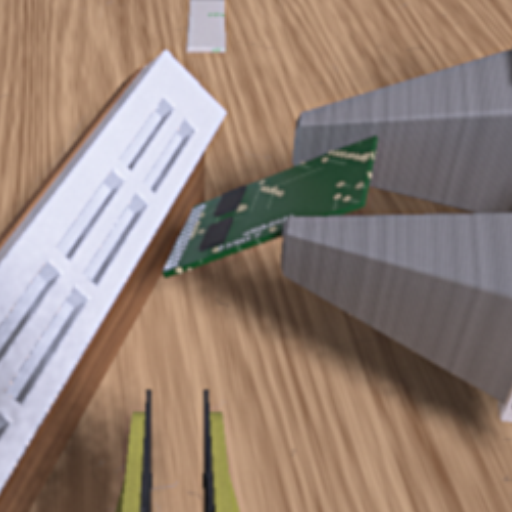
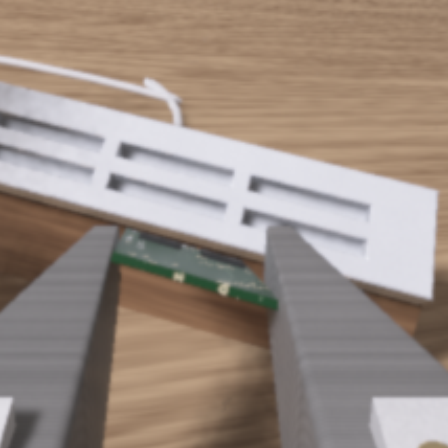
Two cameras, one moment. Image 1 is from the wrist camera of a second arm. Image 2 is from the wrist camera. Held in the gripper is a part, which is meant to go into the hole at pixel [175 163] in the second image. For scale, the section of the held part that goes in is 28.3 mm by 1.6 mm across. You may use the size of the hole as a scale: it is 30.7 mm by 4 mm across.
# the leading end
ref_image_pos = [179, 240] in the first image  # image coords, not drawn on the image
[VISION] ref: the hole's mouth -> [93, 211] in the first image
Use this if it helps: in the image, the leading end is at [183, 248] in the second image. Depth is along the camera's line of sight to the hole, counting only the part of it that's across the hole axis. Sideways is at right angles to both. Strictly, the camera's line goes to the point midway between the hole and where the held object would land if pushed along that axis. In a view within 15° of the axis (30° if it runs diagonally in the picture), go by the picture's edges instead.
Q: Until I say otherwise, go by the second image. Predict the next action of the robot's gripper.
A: Tilt the part's tail end 3 deg left and 14 deg up in the image, pivoting on its leading end. Shift the part 0.24 cm left and 2.14 cm up in the image. Then slide it straight in.
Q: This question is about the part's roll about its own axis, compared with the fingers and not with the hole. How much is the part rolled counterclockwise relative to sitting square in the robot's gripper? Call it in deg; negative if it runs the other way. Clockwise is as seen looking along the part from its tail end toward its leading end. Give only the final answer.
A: -15
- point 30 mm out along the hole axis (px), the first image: [174, 152]
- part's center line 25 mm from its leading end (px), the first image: [268, 206]
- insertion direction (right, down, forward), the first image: [-0.63, 0.46, 0.62]
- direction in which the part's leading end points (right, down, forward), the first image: [-0.80, 0.35, 0.48]
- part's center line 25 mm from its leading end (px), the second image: [188, 261]
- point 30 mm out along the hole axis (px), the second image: [172, 126]
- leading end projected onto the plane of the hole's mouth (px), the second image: [183, 252]
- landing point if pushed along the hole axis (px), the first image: [164, 250]
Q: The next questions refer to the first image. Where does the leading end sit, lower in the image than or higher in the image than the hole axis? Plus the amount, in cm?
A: 1.71 cm lower
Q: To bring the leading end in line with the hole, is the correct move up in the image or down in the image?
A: up
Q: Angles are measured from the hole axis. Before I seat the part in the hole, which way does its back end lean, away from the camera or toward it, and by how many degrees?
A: Away from the camera, by 10 degrees.
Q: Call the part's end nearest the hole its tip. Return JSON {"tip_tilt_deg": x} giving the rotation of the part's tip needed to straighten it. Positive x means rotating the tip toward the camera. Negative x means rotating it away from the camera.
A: {"tip_tilt_deg": -10}
